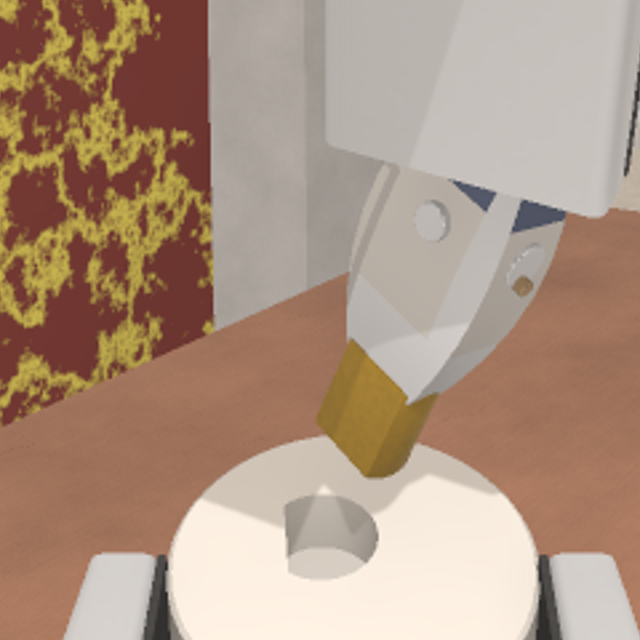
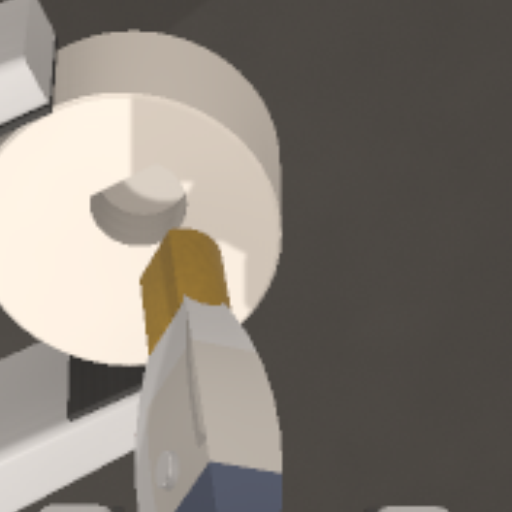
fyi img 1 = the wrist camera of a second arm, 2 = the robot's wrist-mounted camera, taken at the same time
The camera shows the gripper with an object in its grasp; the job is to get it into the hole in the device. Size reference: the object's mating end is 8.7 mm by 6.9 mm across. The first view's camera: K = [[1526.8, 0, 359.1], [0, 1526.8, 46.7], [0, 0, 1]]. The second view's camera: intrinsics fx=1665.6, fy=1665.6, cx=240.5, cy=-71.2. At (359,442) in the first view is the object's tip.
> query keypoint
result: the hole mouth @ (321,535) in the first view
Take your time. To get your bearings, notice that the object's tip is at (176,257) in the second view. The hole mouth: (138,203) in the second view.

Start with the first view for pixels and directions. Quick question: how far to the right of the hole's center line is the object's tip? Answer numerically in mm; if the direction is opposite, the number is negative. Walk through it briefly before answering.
Tip at (359,442), hole at (321,535)
Gap along the axis ≈ 7.8 mm
Pushed straight in, it lands at (358,508)
Its miss has a component of 37.2 px to the right
Scale that way ≈ 11.31 px/mm
Offset = 37.2 / 11.31 = 3.3 mm
Answer: 3.3

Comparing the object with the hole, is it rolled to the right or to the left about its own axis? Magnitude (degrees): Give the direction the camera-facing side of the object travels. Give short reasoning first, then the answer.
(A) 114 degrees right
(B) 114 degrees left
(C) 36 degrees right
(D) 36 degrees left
Across its tip, its midline runs from (330,410) to (389,475)
Matched to the hole, that would run from (355,410) to (363,477)
So it's rolled about 36° to the right
Answer: C

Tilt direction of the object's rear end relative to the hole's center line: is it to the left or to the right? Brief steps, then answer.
Tip at (359,442)
20 mm back along its center line: (442,263)
If it were straight, that would be at (361,254)
The difference has a component of 80.7 px to the right
At about 12.32 px/mm, that's 80.7 / 12.32 = 6.6 mm
Its rear end leans asin(6.6 / 20) = 19° that way, so its tip points to the left
Answer: Right

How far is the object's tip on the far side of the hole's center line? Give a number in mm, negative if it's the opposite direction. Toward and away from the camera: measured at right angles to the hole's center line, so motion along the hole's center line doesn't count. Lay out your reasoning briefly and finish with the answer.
The first view: tip at (359,442), hole at (321,535)
The second view: tip at (176,257), hole at (138,203)
Let g be the gap along the axis, d the offset away from the first view's camera, and s the offset to the right in the first view
s ≈ 3.3 mm
In the first view it looks 7.7 mm out along the axis: 0.7 g + 0.72 d - 0.01 s = 7.7
In the second view it looks 4.7 mm out along the axis: 0.49 g - 0.48 d + 0.73 s = 4.7
Solving: g = 7.8 mm, d = 3.2 mm
Answer: 3.2

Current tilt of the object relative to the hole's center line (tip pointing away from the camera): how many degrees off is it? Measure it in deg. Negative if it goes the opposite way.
-1

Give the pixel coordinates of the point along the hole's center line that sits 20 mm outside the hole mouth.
(320,356)

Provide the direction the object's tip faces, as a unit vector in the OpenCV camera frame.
[-0.34, 0.84, 0.43]

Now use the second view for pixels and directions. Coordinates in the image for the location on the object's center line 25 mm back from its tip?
(208,475)

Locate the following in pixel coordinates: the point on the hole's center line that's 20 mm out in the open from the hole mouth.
(122,312)

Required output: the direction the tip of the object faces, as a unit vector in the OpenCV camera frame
[-0.14, -0.59, 0.79]

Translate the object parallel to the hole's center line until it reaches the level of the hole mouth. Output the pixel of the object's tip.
(180,218)
